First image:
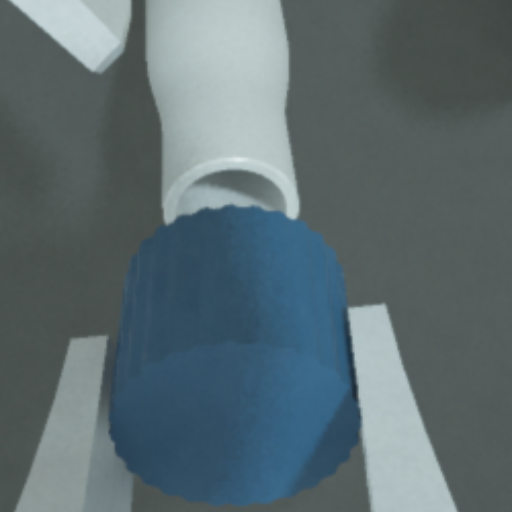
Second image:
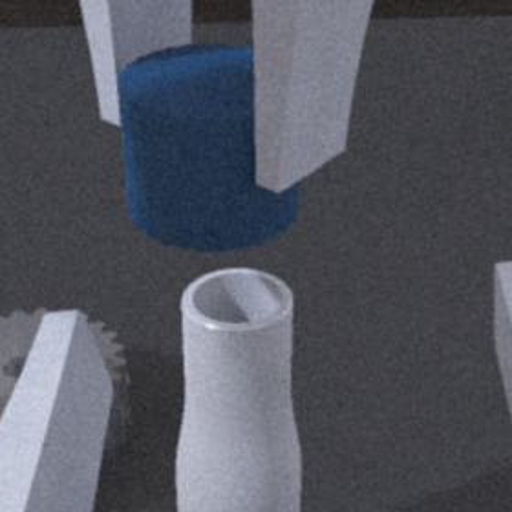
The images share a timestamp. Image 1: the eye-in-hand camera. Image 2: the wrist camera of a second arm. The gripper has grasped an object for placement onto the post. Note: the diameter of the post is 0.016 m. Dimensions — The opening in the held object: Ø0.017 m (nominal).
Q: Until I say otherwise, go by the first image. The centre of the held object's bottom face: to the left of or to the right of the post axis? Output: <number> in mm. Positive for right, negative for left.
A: 0
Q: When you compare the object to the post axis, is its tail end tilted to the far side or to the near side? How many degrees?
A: near side, 3°
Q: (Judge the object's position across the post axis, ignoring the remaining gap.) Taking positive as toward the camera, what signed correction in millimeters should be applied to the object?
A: -4 mm
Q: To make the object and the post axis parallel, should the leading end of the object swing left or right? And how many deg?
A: left, 3°
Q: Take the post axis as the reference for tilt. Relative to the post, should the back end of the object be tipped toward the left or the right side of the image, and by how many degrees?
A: Toward the right side, 3 degrees
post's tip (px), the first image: (231, 212)
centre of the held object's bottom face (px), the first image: (235, 290)
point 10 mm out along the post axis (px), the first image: (237, 271)
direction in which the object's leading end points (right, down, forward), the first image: [-0.06, -0.63, 0.77]
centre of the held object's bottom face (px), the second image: (215, 203)
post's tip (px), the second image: (237, 296)
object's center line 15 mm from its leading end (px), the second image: (213, 101)
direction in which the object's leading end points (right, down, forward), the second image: [-0.07, 0.85, 0.53]
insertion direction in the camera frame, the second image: [-0.05, 0.88, 0.47]
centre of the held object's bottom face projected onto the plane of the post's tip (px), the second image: (217, 310)
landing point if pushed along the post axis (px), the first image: (226, 183)
